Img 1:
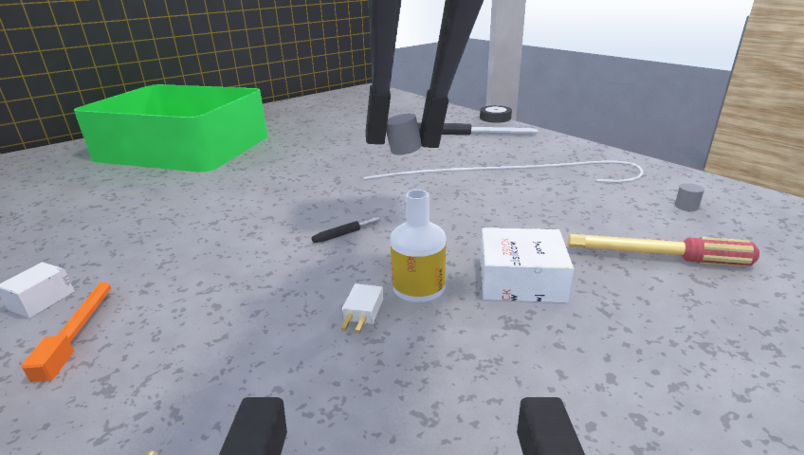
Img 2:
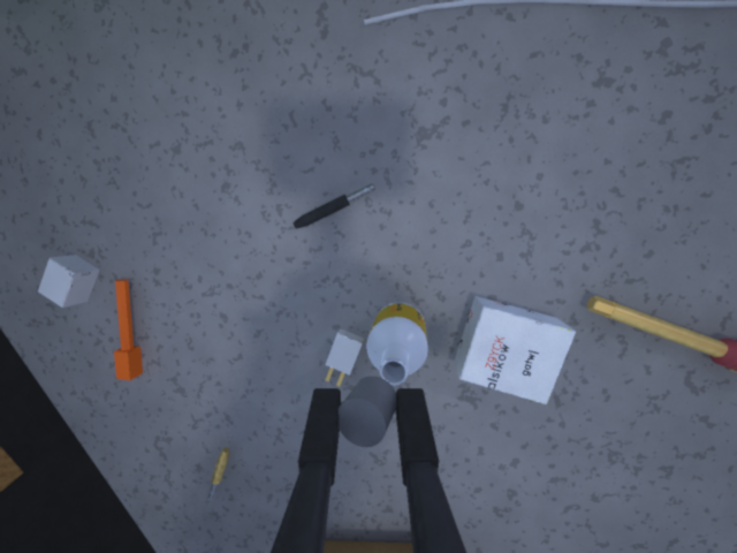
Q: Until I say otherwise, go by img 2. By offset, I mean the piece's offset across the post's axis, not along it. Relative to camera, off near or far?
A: Near

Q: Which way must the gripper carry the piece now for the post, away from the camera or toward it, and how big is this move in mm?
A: Away from the camera, 2 mm.

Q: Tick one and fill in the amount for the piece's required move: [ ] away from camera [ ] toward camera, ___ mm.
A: Away from camera, 2 mm

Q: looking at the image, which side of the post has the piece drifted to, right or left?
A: left

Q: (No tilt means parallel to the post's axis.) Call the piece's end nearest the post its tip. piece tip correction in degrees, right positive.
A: -10

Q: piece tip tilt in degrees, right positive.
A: 10

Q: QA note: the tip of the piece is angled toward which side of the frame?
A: Right
